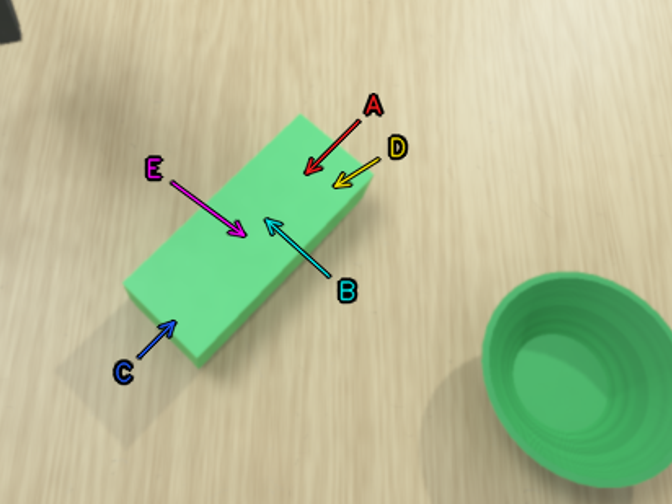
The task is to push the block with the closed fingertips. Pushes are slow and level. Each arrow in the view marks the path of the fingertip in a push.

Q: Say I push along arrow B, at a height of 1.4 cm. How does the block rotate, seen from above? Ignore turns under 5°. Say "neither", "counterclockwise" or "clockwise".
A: counterclockwise
